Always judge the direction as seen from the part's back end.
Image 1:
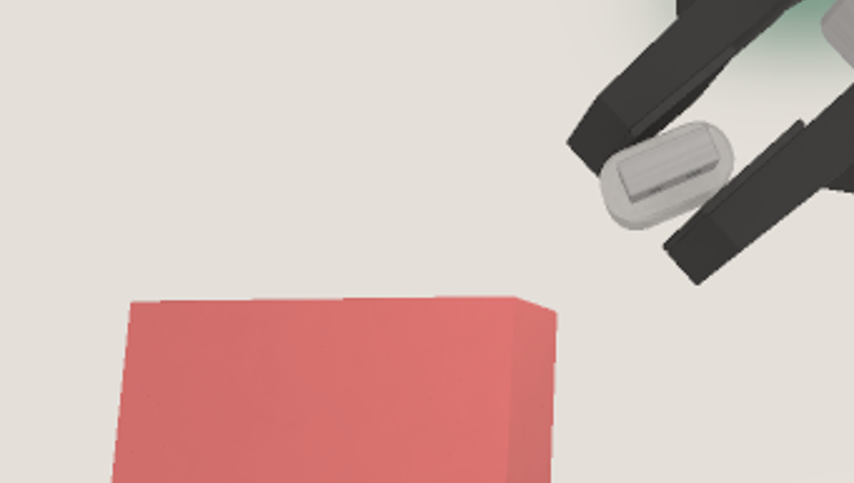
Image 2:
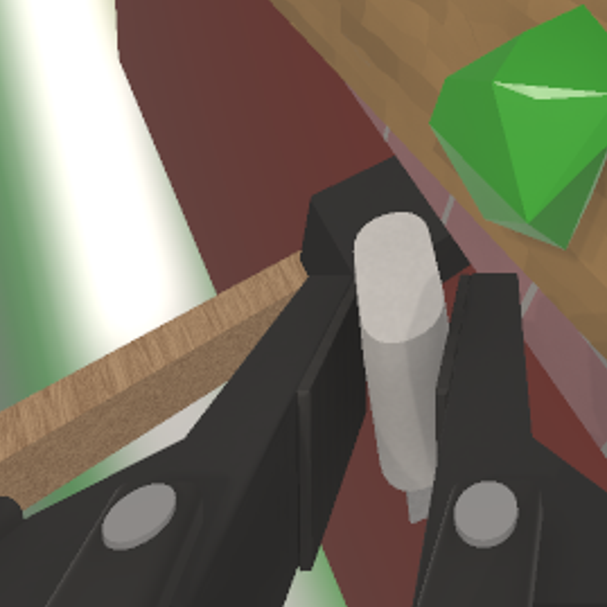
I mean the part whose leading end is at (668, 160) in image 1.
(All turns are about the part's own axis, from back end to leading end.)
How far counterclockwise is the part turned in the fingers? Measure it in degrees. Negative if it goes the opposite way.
19
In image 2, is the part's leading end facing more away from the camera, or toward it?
Away
